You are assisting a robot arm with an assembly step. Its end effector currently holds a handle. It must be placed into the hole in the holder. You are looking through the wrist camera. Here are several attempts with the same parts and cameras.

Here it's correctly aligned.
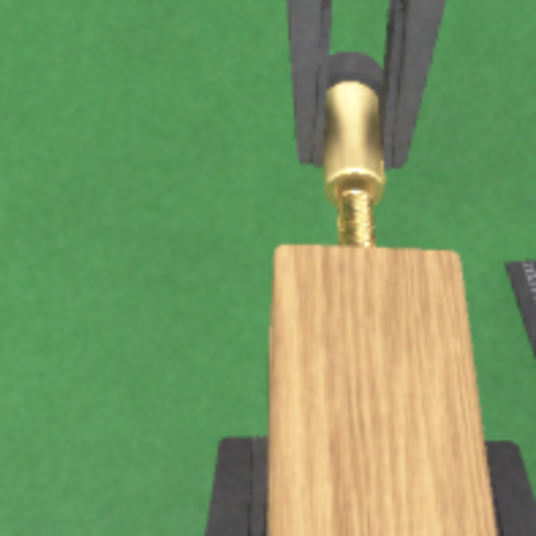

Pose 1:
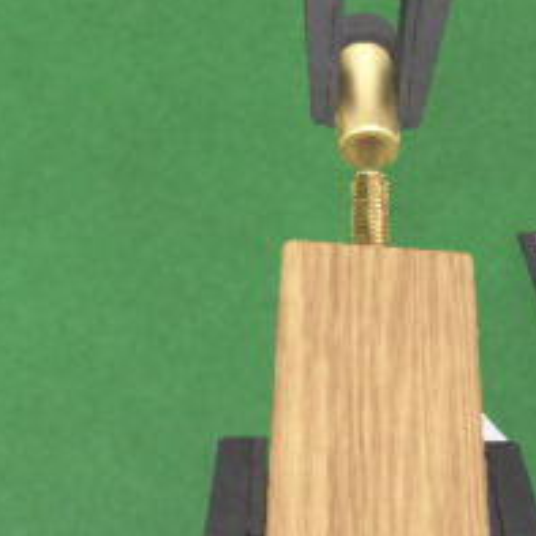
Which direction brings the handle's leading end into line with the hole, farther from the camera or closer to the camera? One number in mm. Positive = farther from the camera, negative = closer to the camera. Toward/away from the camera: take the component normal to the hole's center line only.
-1.6
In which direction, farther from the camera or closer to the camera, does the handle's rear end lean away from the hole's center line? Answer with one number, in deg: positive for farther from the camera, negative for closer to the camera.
7
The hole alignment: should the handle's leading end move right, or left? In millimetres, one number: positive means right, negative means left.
0.3
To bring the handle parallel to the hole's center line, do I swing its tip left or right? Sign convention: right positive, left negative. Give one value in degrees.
-3
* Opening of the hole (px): (369, 150)

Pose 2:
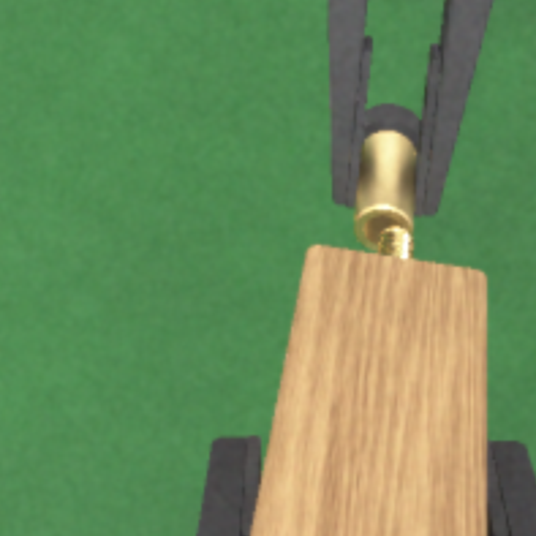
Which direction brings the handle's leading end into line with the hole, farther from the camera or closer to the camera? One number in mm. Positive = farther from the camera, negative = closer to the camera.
-0.1
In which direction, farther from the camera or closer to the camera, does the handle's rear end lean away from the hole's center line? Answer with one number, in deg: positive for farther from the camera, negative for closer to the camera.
-3
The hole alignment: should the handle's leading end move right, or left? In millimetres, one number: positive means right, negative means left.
-2.3
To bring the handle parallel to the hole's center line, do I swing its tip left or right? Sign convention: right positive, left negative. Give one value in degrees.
-2
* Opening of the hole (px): (383, 230)

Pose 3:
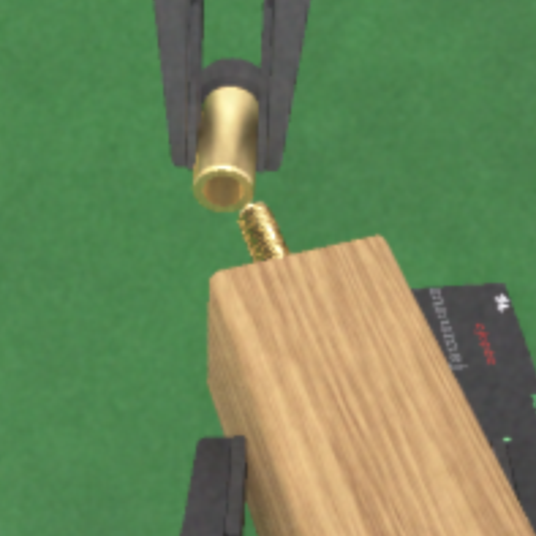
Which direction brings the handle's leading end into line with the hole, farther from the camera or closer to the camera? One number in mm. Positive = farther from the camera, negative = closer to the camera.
-2.1
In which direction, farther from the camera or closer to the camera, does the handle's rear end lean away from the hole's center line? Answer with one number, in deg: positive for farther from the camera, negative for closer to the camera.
2
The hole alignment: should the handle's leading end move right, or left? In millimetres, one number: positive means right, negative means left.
-5.3
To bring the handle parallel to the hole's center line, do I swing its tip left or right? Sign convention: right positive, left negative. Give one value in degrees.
19
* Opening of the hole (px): (223, 191)

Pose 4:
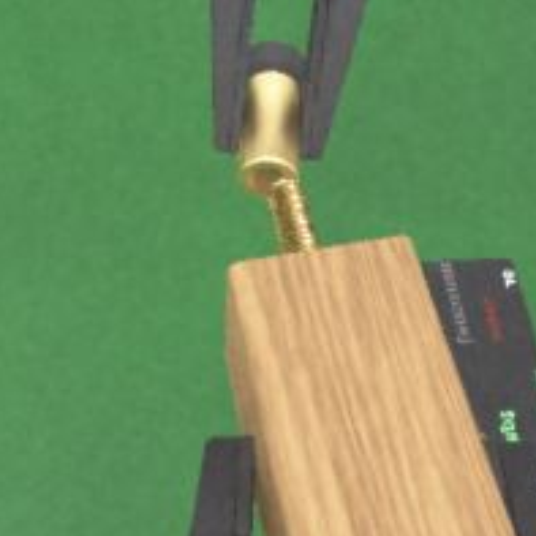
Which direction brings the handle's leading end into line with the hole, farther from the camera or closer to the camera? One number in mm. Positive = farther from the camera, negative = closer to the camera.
2.3
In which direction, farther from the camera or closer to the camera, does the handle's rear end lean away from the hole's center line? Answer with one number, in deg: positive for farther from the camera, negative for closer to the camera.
5
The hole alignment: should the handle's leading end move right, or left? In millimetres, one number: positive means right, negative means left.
-2.7
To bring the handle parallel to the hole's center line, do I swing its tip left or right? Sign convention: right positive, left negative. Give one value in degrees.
14
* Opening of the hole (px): (267, 181)

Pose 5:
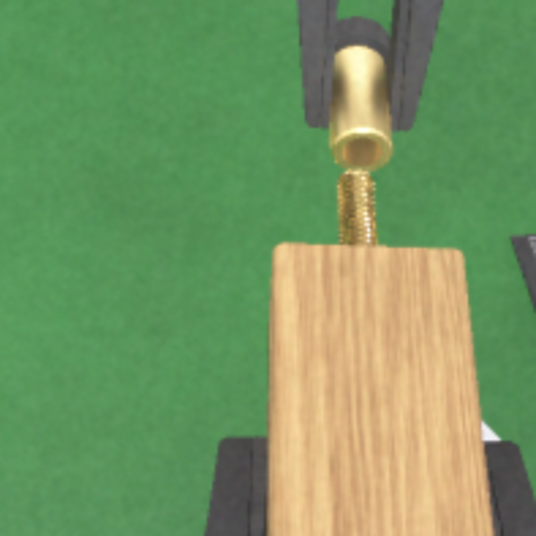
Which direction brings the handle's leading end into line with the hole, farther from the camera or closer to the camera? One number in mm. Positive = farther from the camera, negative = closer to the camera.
0.5
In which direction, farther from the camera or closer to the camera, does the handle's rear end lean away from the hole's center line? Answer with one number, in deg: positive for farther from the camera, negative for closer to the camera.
8
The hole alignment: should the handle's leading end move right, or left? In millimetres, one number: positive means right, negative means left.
1.4
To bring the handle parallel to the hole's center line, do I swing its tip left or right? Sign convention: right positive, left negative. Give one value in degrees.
-1
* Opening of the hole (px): (362, 152)

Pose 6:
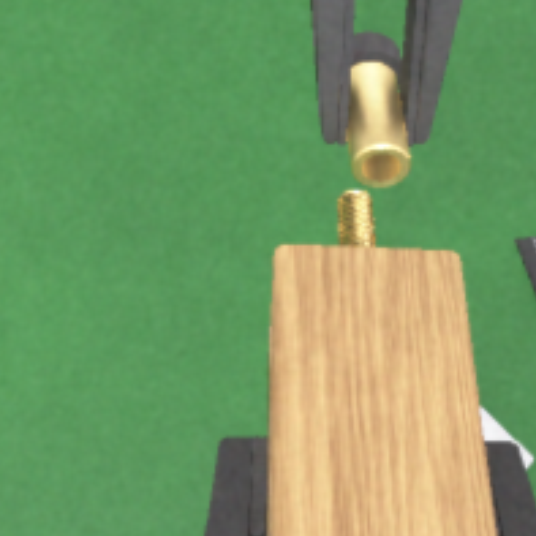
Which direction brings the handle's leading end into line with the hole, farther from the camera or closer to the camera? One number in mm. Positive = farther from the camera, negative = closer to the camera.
-0.5
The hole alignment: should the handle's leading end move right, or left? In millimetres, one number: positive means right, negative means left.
5.2
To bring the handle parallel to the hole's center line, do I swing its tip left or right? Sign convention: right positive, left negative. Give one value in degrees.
-2
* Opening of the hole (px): (381, 167)

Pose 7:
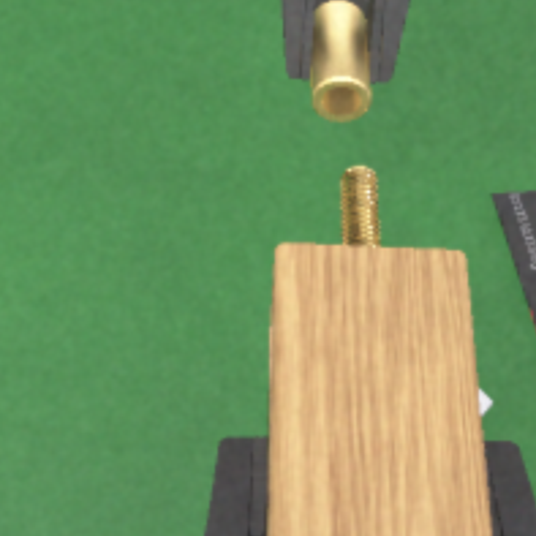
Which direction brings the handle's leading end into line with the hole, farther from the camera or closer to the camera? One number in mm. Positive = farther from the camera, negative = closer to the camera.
-3.0
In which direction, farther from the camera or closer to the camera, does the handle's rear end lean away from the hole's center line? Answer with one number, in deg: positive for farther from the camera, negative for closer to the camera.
9
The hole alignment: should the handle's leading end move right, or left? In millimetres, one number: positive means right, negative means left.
-2.3
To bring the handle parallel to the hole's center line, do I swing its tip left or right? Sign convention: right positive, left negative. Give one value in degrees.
-1
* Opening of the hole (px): (341, 101)
